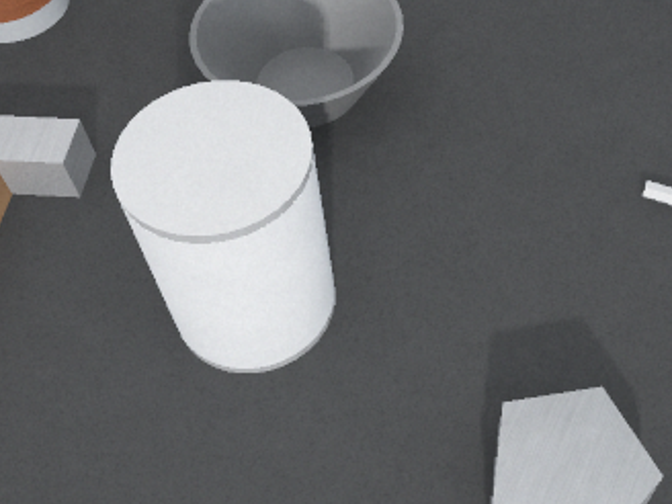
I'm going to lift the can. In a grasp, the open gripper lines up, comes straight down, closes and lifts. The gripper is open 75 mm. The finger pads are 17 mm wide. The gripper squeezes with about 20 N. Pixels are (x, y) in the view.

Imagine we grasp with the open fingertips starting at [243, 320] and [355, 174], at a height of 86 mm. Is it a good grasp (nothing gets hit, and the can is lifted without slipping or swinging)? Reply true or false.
false
